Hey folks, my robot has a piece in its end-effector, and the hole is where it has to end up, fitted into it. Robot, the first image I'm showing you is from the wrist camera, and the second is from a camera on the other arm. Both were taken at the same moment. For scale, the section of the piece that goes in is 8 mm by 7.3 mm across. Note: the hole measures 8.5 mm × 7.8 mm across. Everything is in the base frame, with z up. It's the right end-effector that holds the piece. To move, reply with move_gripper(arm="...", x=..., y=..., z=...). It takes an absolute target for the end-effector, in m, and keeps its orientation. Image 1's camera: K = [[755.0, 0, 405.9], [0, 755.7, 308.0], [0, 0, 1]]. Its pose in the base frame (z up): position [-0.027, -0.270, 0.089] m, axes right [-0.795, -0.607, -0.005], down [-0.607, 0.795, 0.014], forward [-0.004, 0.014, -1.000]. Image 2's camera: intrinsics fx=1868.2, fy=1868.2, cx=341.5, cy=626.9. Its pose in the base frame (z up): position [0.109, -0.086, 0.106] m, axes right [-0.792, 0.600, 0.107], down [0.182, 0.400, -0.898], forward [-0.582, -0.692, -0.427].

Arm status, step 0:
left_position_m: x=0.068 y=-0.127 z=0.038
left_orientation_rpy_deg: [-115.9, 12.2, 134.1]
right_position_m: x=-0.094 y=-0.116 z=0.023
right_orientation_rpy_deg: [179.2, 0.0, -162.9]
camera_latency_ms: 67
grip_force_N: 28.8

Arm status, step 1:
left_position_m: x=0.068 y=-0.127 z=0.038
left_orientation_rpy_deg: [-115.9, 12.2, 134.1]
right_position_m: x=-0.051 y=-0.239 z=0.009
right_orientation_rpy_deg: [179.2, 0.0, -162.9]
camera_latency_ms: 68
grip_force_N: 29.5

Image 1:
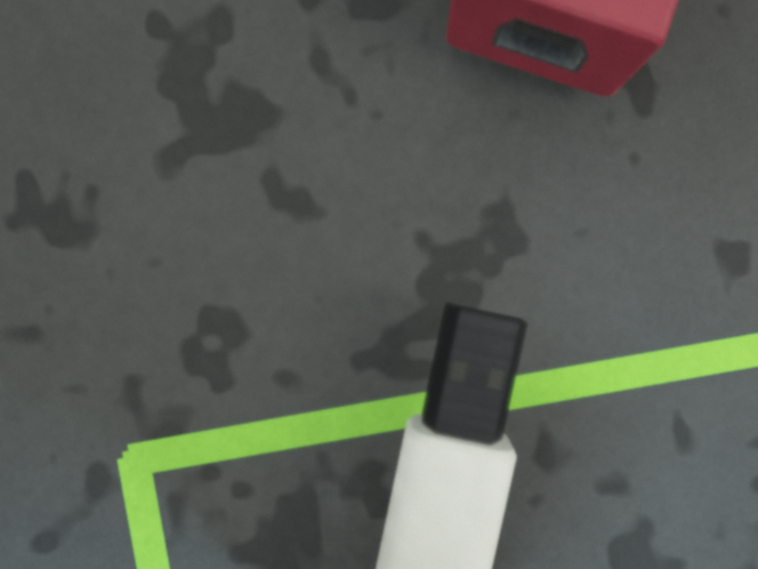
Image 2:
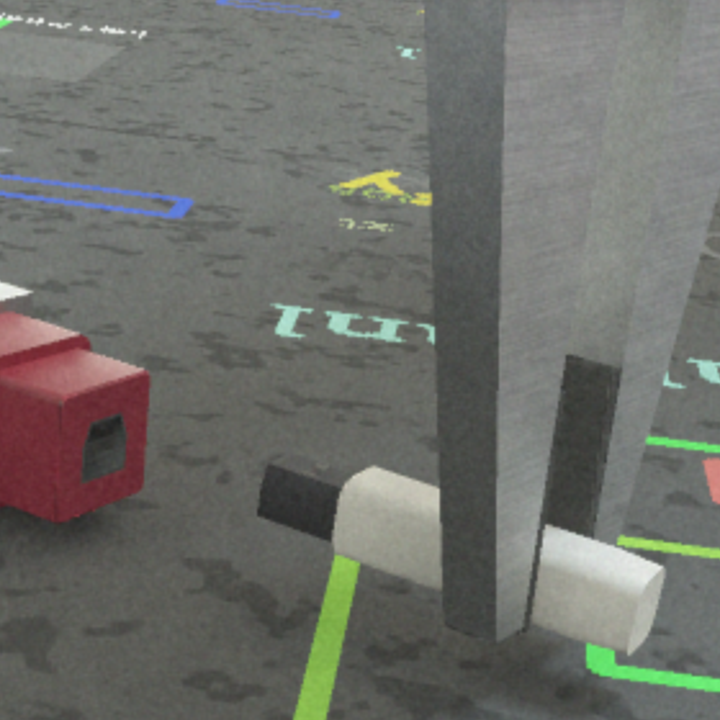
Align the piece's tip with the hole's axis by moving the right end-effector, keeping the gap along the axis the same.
move_gripper(arm="right", x=-0.048, y=-0.238, z=0.007)
